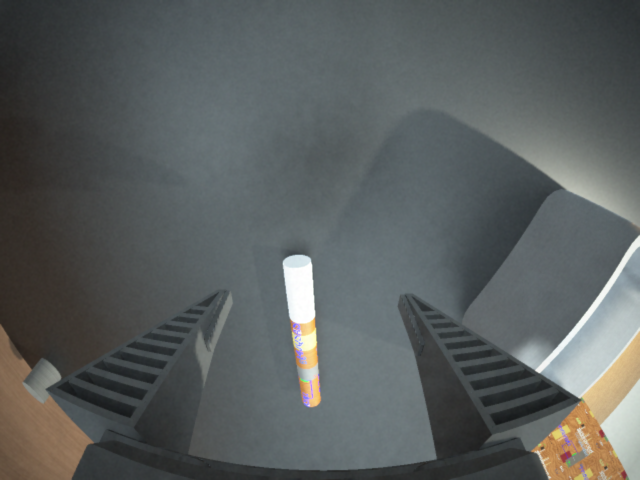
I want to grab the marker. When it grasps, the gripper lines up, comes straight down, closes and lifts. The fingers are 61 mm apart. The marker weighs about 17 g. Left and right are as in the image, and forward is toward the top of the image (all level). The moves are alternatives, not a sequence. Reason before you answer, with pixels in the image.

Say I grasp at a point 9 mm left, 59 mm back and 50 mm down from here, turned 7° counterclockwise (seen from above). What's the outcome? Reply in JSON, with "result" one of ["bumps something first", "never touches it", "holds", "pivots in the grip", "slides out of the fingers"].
Open fingertips: (255, 329) and (351, 323)
Their height above the table: 19 mm
Way in: clear.
Between the pads: nothing. They close 3 mm short of it.
Answer: {"result": "never touches it"}

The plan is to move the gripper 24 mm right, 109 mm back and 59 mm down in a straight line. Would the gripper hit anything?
Path of the gripper's tip: (315, 300) to (348, 366)
Height above the table: 69 mm to 10 mm
After 115 mm, a finger hits the marker at (304, 361).
Answer: Yes.

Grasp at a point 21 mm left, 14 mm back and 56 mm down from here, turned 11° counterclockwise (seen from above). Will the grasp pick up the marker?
Open fingertips: (228, 266) and (332, 250)
Their height above the table: 13 mm
Way in: clear.
Between the pads: nothing. They close 2 mm to the side of it.
Answer: No.

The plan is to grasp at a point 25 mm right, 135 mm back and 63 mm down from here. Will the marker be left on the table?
Open fingertips: (311, 382) and (383, 381)
Their height above the table: 6 mm
Way in: a finger hits the marker at (309, 389).
Answer: Yes
